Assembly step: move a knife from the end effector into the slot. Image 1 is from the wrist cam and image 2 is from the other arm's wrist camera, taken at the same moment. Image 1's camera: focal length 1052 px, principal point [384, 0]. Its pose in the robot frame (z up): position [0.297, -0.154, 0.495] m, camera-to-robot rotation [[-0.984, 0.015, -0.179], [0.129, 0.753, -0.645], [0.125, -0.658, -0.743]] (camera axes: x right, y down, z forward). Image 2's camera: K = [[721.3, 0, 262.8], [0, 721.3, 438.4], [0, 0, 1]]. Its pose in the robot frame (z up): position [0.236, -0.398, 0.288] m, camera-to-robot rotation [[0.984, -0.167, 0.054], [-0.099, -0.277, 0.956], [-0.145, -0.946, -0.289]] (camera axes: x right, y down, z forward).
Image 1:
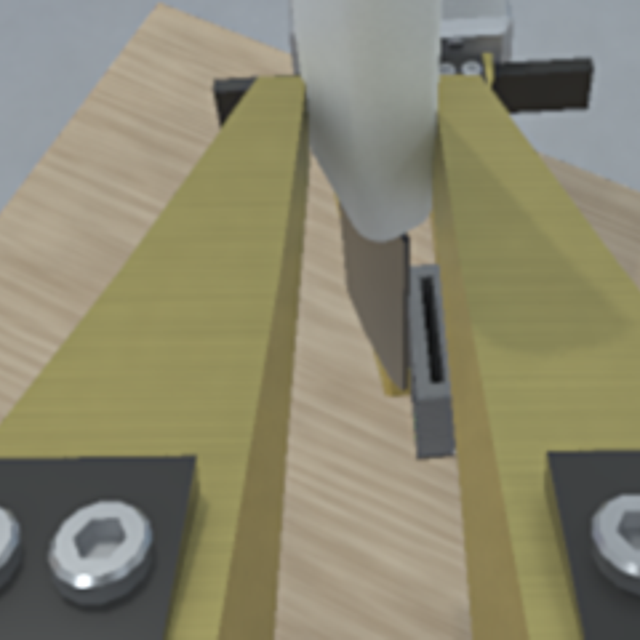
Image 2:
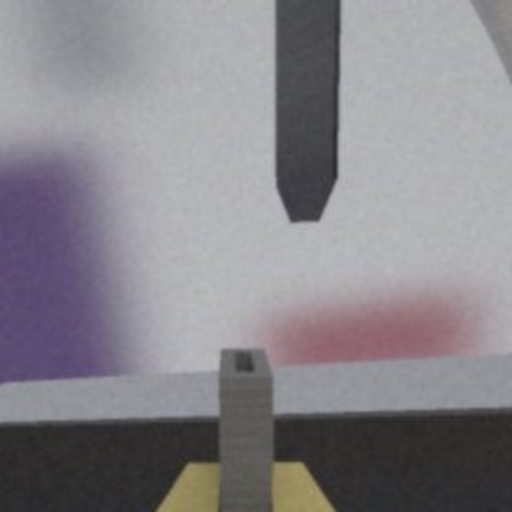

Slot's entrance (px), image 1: [431, 327]
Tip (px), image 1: [377, 352]
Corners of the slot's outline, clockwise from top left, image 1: [419, 276], [432, 275], [445, 382], [430, 383]
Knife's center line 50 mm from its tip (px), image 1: [372, 238]
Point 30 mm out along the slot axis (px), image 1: [434, 271]
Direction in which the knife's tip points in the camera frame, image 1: [0.01, 0.64, 0.77]
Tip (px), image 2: [304, 222]
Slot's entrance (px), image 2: [244, 359]
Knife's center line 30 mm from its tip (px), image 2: [305, 67]
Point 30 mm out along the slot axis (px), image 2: [242, 203]
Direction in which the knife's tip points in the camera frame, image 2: [0.01, 0.96, 0.27]
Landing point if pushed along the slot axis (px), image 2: [302, 348]
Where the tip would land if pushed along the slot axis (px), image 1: [379, 398]
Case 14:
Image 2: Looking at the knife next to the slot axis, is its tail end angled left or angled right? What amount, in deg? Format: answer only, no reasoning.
0°
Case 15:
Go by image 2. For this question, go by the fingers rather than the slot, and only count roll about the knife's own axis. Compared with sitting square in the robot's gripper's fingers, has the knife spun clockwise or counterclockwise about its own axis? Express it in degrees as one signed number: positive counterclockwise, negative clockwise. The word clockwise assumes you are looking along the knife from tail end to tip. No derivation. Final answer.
+27
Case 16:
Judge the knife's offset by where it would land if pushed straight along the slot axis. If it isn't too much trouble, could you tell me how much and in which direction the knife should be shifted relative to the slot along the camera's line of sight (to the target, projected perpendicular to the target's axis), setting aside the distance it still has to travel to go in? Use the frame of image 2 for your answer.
16.2 mm toward the camera
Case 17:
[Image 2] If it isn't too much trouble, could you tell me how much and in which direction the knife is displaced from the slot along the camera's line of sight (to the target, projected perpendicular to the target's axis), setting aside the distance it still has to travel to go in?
16.2 mm away from the camera
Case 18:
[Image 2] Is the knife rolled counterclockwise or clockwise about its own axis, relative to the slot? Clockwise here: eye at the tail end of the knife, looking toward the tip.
Counterclockwise
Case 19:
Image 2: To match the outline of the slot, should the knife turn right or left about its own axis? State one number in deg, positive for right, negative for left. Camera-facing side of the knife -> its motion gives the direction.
-24
